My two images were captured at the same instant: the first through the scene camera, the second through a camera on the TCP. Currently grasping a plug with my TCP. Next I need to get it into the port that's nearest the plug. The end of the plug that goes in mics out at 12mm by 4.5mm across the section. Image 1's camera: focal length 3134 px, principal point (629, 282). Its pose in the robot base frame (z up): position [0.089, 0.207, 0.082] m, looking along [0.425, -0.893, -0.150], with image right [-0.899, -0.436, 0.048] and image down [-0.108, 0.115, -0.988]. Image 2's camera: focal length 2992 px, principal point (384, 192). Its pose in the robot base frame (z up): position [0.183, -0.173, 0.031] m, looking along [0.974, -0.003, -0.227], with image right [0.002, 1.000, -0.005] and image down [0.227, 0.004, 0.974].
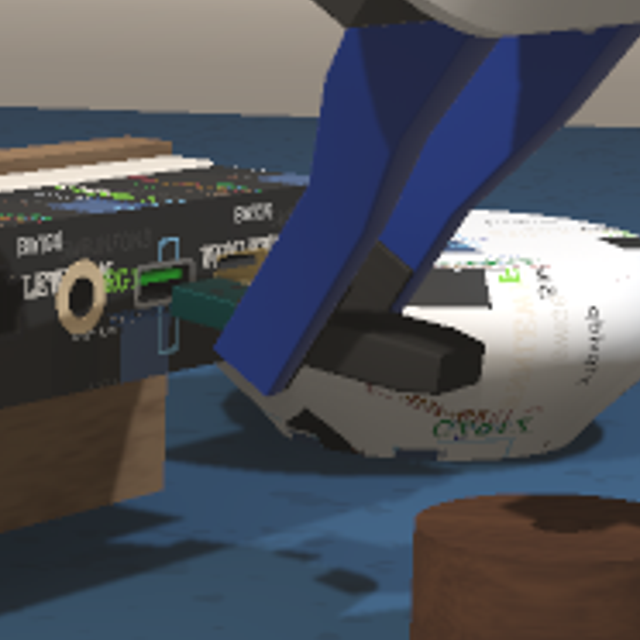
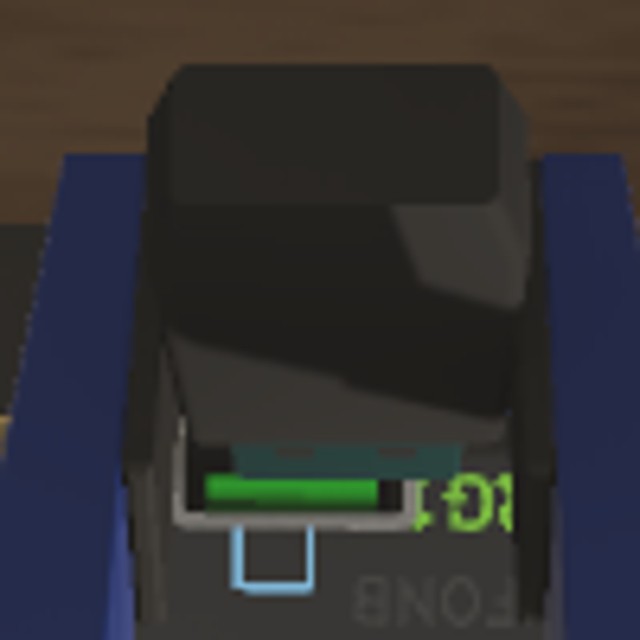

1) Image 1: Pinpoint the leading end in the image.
(193, 295)
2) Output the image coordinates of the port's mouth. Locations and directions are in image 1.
(164, 282)
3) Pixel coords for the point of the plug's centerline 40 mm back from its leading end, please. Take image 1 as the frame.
(427, 359)
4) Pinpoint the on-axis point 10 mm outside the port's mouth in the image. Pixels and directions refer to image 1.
(218, 290)
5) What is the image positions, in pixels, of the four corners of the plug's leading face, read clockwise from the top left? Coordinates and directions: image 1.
(172, 286), (217, 276), (214, 305), (168, 315)
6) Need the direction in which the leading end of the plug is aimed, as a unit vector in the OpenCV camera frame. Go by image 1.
[-0.89, -0.22, 0.41]
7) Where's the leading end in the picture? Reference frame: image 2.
(347, 438)
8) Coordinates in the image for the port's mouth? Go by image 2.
(294, 471)
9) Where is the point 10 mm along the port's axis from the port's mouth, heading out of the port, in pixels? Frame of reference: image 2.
(300, 445)
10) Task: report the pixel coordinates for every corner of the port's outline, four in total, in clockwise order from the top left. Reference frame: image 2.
(183, 426), (404, 429), (404, 516), (182, 513)
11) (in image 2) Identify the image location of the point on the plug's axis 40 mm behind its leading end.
(336, 181)
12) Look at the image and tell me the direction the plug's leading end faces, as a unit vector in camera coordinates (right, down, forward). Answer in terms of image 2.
[0.00, 0.34, 0.94]
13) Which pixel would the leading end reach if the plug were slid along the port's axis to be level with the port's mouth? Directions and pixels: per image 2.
(341, 458)
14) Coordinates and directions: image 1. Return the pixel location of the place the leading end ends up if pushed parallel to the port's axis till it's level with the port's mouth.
(153, 290)
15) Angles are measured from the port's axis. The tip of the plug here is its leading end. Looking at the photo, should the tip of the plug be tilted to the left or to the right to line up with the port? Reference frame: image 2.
To the left.
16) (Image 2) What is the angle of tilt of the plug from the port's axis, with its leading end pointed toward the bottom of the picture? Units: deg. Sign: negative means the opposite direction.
+7
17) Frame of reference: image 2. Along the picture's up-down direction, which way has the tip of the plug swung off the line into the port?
Downward
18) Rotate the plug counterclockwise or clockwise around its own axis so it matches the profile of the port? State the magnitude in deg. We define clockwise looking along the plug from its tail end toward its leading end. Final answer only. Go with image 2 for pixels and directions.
0°
